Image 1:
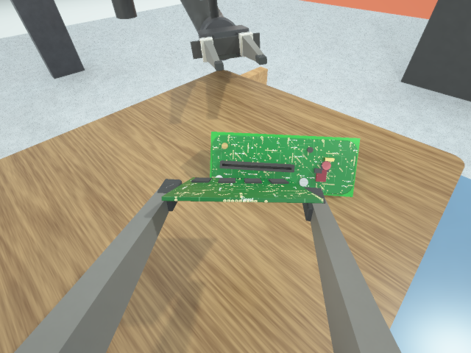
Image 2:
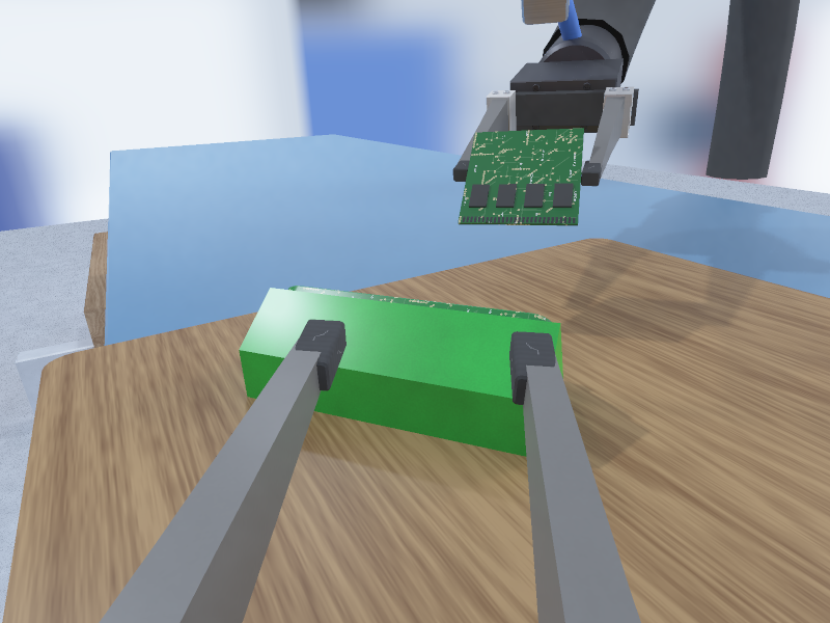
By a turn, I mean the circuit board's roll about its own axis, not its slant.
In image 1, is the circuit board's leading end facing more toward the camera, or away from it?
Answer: away
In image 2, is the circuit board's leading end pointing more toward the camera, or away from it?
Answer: toward
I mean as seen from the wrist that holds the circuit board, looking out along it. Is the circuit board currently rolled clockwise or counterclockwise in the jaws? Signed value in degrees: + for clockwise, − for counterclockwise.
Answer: -2
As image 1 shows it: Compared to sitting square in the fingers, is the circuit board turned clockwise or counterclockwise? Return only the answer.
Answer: counterclockwise
